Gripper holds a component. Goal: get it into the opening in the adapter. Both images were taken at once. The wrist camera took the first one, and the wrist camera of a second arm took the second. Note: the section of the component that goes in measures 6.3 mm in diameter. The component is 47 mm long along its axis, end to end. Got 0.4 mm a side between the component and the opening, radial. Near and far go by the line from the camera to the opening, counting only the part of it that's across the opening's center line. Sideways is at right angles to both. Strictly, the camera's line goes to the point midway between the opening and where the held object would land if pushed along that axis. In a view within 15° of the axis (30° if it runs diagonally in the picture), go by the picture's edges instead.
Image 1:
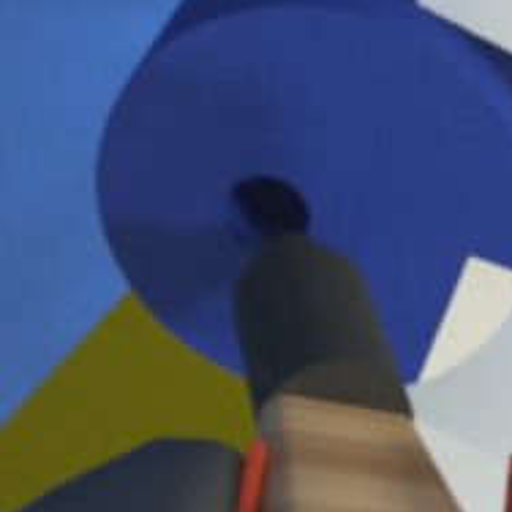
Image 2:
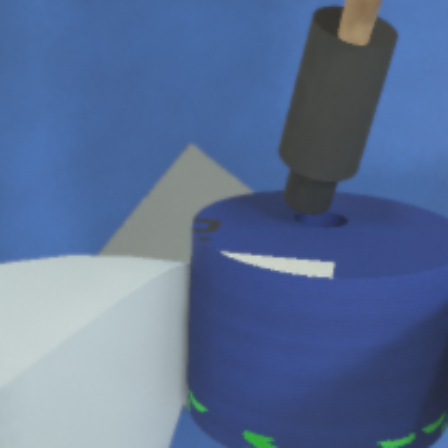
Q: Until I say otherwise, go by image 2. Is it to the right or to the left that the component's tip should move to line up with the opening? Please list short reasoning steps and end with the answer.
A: Tip at [306, 201], opening at [320, 219]
Gap along the axis ≈ 3.3 mm
Pushed straight in, it lands at [305, 225]
Its miss has a component of 15.4 px to the left
Scale that way ≈ 7.67 px/mm
Offset = 15.4 / 7.67 = 2.0 mm
Final answer: Right

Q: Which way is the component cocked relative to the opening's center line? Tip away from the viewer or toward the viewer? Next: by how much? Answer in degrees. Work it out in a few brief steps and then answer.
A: If it were straight, the component would be seen about 74° from end-on
It's seen about 57° from end-on
Its tail end leans 74 - 57 = 17° toward the viewer, so its tip points away from the viewer
Final answer: 17 degrees away

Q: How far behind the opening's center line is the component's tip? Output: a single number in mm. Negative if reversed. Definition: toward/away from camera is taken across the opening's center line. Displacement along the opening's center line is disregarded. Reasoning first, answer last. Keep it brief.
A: Image 2: tip at [306, 201], opening at [320, 219]
Image 1: tip at [289, 267], opening at [265, 215]
Let g be the gap along the axis, d the offset away from image 2's camera, and s the offset to the right in image 2
s ≈ -2.0 mm
In image 2 it looks 2.2 mm out along the axis: 0.95 g + 0.3 d = 2.2
In image 1 it looks 3.4 mm across the axis (right is positive): -0.99 d - 0.13 s = 3.4
Solving: g = 3.3 mm, d = -3.2 mm
Final answer: -3.2

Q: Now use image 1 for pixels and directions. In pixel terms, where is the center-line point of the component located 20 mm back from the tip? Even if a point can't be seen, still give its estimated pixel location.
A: [325, 389]

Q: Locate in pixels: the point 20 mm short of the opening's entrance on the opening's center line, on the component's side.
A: [206, 352]

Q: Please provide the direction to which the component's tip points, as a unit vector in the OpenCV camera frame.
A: [-0.25, -0.45, 0.86]

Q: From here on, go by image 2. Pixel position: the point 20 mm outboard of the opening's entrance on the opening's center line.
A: [332, 69]

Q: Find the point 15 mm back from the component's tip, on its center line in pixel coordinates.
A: [334, 100]

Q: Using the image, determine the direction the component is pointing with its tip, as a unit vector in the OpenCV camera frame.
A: [-0.25, 0.87, 0.41]

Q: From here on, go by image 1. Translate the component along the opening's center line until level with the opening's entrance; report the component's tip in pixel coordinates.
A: [297, 246]
